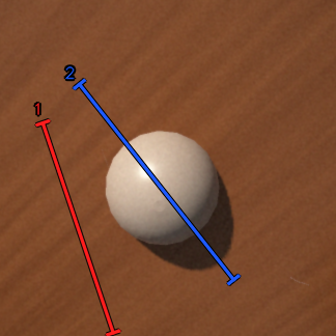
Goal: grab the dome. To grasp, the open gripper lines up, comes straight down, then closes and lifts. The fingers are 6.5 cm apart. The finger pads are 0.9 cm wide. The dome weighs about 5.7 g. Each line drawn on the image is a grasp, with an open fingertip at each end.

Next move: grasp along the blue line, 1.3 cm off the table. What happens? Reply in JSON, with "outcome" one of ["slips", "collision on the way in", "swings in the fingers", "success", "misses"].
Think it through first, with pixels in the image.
Open fingertips: [79, 84] and [233, 279]
Way in: clear.
The fingers overlap it by 0.3 cm from their tips.
They meet a corner or a slope.
That's too steep for friction to hold.
Answer: {"outcome": "slips"}
